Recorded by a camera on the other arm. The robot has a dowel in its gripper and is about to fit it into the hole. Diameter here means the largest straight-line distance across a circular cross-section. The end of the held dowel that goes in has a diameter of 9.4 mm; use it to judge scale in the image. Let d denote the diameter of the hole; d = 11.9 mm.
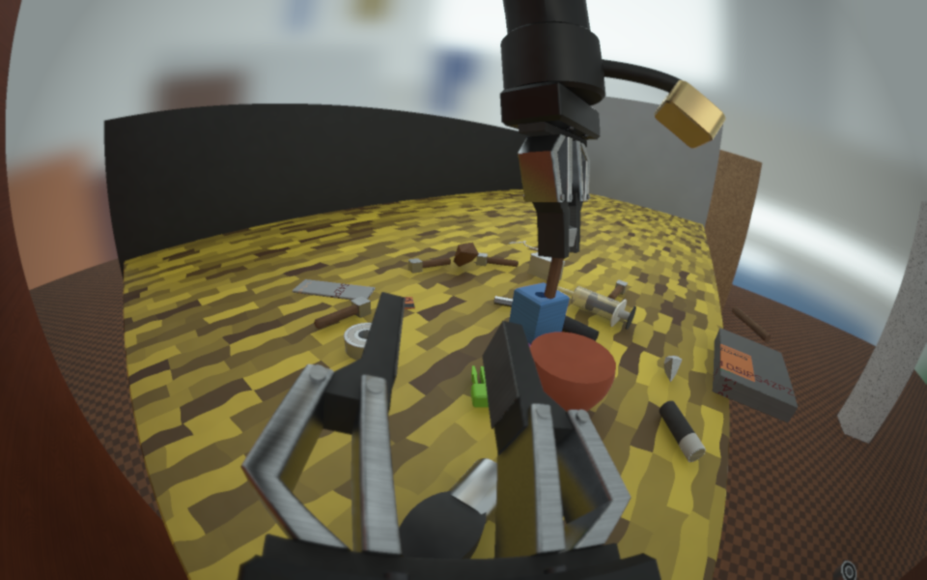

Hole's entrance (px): [541, 294]
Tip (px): [549, 297]
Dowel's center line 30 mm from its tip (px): [556, 262]
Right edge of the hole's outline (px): [548, 296]
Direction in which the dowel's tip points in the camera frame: [-0.09, 0.88, 0.46]
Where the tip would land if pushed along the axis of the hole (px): [548, 301]
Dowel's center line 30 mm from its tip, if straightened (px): [556, 261]

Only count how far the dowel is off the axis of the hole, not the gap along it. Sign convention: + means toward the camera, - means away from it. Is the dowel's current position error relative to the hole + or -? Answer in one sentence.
The error is +.

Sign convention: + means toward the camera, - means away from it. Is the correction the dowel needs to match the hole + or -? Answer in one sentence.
The correction is -.

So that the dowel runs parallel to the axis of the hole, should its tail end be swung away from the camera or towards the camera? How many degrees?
Away, 3.0°
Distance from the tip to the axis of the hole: 12.4 mm
